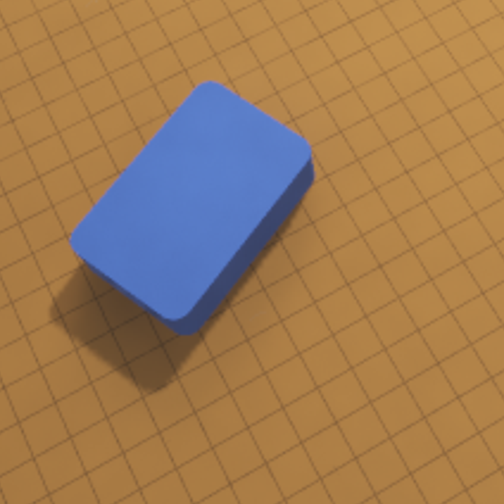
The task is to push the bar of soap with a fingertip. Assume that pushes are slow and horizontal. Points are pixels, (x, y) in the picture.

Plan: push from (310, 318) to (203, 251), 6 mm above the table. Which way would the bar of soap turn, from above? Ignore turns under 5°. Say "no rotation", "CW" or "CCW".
CW
